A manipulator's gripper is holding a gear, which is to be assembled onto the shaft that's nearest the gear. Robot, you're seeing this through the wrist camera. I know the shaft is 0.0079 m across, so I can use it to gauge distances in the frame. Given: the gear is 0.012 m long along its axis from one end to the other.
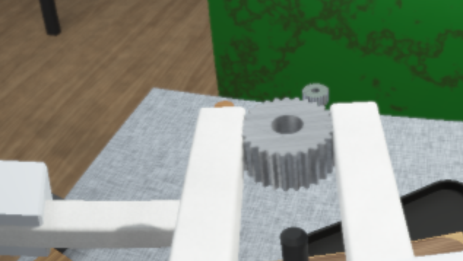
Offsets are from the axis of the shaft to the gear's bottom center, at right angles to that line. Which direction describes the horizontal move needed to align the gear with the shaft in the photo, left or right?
Left
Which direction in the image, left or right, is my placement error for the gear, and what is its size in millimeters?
Right, 1 mm
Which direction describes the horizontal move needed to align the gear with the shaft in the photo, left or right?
Left
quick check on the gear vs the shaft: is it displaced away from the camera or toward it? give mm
away from the camera, 7 mm
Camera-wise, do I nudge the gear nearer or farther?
nearer
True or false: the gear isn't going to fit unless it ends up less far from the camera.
True
